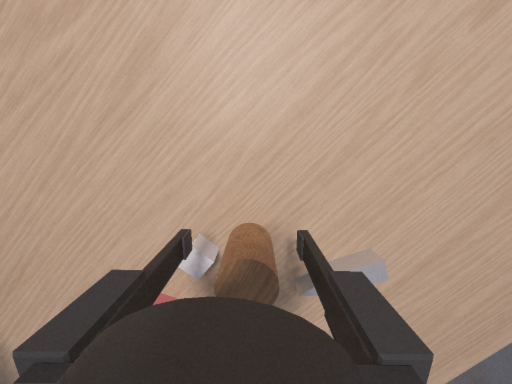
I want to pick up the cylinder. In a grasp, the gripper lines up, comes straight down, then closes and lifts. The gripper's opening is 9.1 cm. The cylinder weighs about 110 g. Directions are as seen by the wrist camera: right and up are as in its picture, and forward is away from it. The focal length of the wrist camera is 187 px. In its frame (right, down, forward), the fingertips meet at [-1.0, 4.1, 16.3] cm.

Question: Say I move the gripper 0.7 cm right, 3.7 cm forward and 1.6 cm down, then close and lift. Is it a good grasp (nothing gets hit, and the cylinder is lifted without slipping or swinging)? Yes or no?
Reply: Yes

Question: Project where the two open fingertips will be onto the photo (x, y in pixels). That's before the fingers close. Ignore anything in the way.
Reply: [210, 245] and [295, 245]

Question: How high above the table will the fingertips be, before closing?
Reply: 3.1 cm
